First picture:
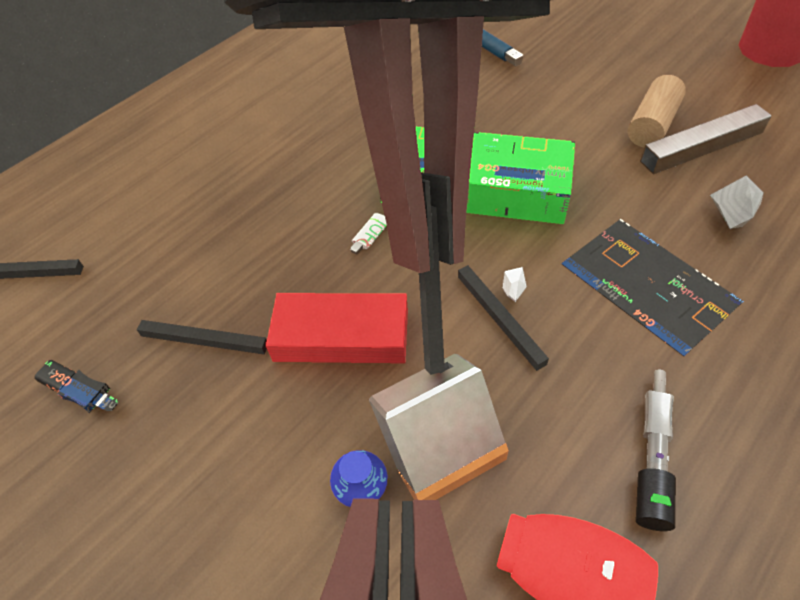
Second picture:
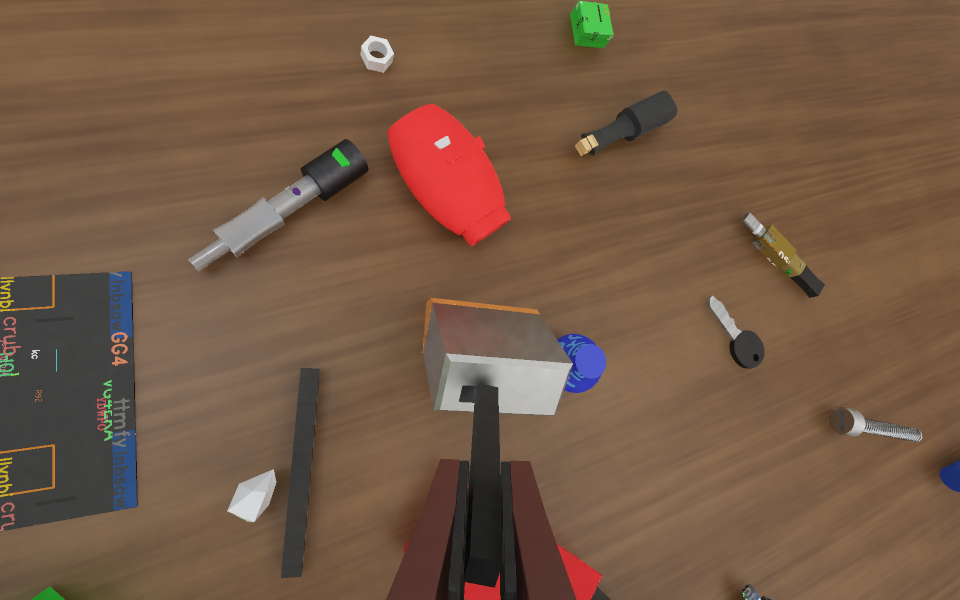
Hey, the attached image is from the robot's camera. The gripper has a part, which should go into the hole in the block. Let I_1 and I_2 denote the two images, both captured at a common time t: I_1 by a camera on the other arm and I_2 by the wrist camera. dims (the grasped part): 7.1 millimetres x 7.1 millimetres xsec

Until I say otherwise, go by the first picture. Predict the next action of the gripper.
Tilt the part's tail end 14.9° left, pivoting on its leading end. Move the part 4.4 mm right and 3.4 mm farther from the camera. Then slide it straight in.

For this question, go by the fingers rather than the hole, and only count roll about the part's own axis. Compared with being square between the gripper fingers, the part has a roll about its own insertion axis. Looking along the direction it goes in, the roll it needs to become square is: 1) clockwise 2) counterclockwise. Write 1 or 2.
2

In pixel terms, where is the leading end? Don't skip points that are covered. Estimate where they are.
(434, 370)

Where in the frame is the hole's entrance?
(443, 367)

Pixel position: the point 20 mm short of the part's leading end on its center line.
(432, 330)

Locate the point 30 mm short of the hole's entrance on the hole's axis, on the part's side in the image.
(423, 311)

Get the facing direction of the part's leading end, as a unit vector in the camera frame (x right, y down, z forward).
[0.07, 0.94, 0.34]

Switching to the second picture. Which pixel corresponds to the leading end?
(486, 393)

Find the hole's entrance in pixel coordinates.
(470, 394)

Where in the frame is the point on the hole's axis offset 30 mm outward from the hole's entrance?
(488, 452)

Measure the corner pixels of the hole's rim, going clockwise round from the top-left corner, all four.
(462, 385), (482, 386), (477, 403), (458, 402)

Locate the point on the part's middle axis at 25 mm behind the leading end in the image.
(485, 433)

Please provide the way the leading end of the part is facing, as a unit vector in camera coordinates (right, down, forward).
[0.01, -0.32, 0.95]

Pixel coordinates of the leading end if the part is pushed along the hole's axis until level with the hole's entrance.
(485, 390)

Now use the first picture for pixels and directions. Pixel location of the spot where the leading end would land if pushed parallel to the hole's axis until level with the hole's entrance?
(436, 373)
